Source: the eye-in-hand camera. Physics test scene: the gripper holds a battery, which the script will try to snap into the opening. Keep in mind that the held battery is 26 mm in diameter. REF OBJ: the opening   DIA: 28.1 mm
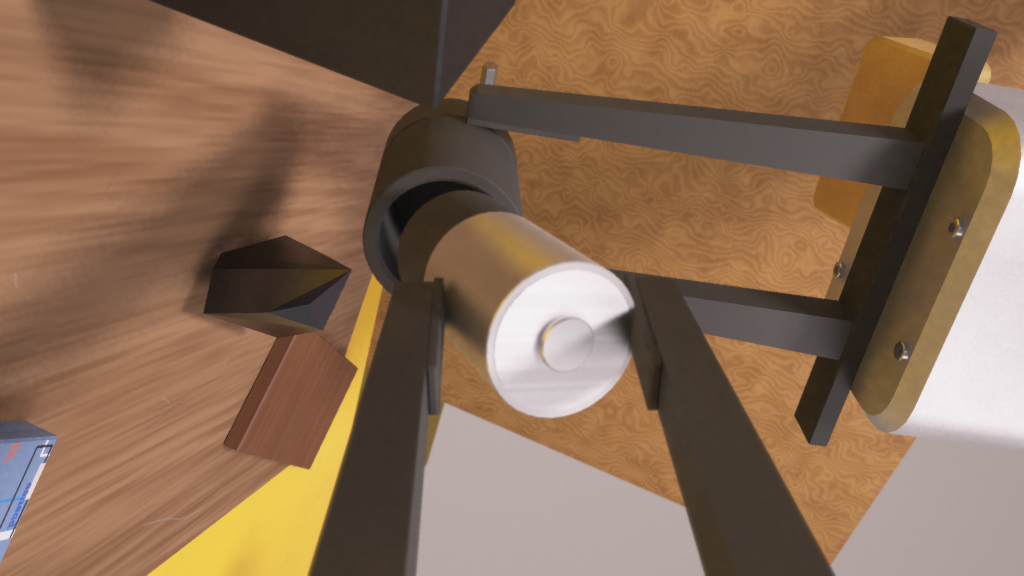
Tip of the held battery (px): [458, 252]
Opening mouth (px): [444, 243]
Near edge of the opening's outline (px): [447, 182]
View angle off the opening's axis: 25°
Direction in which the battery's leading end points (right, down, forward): [-0.38, -0.31, 0.87]
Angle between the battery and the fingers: 22°
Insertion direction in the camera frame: [-0.03, -0.47, 0.88]
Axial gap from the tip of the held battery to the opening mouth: 12 mm
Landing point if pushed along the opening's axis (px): [459, 228]
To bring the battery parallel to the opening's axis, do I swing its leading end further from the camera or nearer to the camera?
Nearer
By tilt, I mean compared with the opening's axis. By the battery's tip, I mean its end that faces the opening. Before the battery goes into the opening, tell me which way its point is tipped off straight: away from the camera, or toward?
Away
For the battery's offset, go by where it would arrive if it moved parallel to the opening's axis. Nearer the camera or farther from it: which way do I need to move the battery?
Farther from it.
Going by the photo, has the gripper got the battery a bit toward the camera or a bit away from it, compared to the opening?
A bit toward the camera, 4 mm.
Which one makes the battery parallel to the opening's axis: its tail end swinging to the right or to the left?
Left
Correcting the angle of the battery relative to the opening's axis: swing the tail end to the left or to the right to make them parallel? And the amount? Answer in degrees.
Left, 20°
